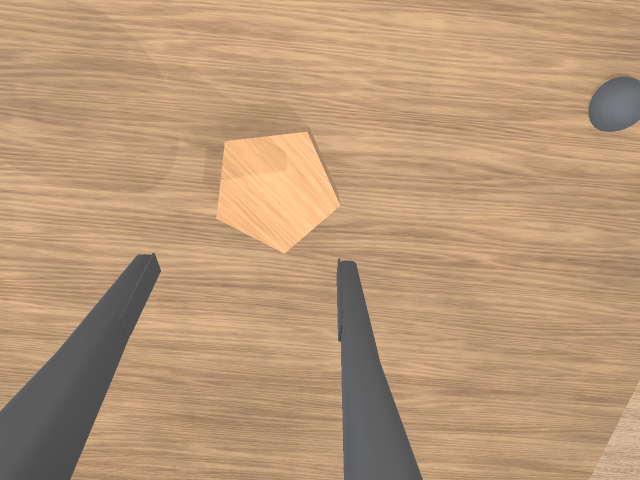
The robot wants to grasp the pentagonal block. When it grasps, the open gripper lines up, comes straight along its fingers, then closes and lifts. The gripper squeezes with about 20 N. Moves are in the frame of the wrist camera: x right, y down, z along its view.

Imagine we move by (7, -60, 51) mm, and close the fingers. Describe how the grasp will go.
It's held firmly, and lifts cleanly.

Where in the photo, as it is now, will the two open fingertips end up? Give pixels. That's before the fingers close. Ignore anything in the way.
(212, 144) and (346, 149)

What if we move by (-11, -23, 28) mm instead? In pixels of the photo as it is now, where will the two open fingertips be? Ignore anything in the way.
(161, 209) and (312, 214)

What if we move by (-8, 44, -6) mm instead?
(131, 377) and (317, 383)

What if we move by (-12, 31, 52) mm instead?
(178, 314) and (311, 318)

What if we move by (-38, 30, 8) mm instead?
(78, 331) and (248, 336)

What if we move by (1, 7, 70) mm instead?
(212, 265) and (333, 269)

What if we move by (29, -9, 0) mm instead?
(229, 239) and (408, 244)
